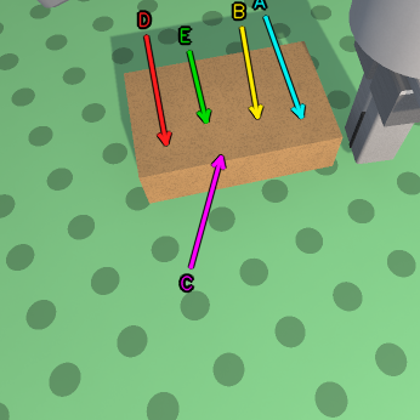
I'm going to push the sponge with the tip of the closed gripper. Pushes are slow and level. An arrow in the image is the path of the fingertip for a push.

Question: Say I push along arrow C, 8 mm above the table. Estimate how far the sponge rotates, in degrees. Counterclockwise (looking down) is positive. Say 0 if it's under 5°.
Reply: 0
